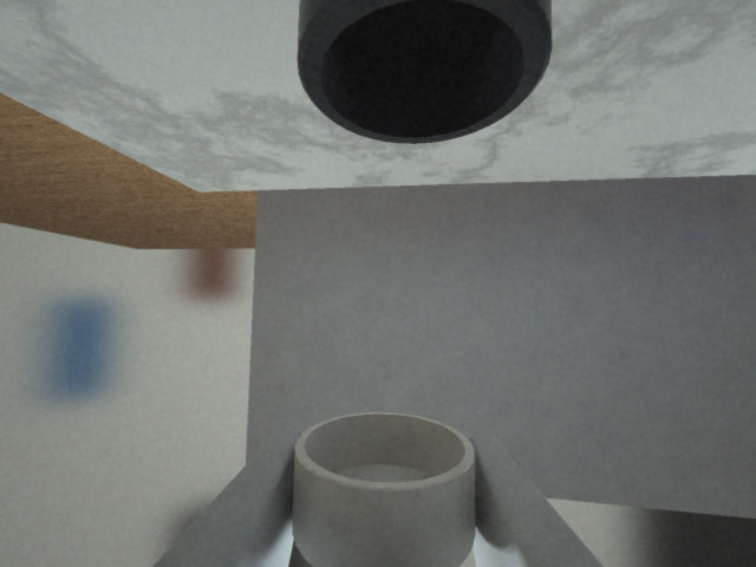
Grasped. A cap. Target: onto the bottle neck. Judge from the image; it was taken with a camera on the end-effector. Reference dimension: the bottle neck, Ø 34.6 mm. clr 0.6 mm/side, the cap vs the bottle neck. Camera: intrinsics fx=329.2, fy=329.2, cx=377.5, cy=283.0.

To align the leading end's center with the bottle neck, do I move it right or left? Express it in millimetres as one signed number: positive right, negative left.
5.1
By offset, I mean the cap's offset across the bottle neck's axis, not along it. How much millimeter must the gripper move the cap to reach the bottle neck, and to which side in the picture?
5.1 mm to the right
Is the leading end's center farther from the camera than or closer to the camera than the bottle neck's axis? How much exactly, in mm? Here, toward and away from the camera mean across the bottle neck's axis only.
Farther, 31.0 mm
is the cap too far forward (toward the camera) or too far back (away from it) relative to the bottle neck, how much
too far back, 31.0 mm
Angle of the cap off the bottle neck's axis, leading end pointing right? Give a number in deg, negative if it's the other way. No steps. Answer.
0
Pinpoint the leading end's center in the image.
(384, 440)
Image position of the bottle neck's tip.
(418, 88)
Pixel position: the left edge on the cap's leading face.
(299, 436)
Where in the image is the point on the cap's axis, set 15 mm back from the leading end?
(383, 508)
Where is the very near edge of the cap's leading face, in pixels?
(379, 488)
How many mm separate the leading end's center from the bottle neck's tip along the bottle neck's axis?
62.7 mm
